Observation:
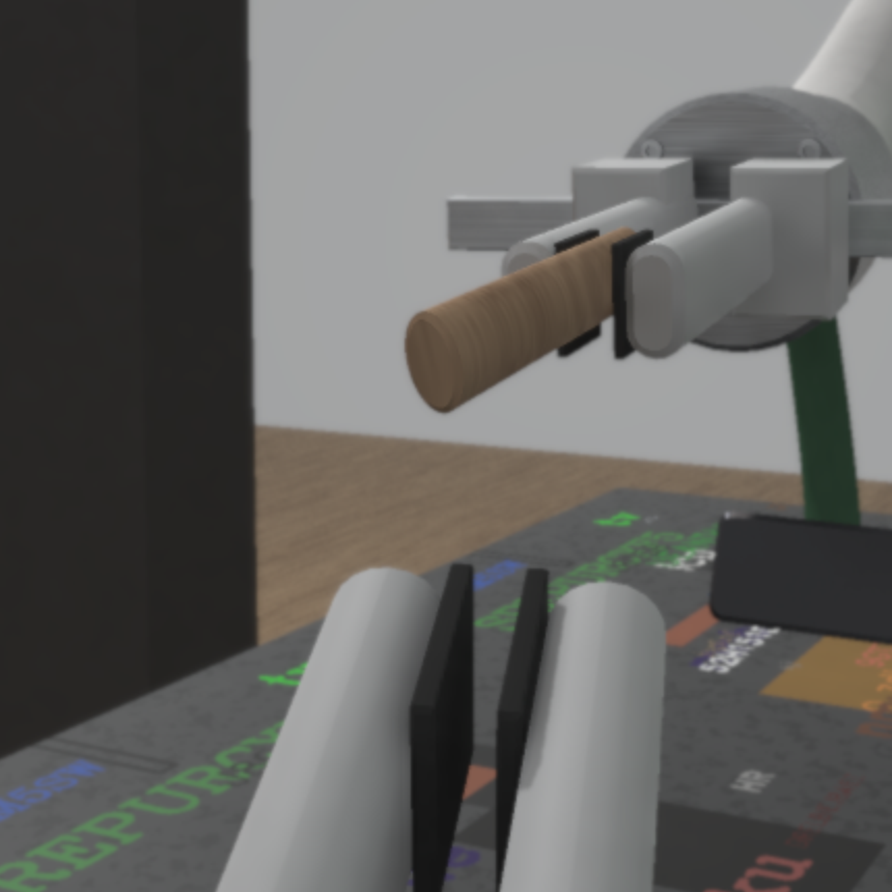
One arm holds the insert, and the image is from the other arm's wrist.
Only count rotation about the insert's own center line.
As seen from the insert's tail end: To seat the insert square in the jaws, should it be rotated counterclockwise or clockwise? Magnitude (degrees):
13° counterclockwise
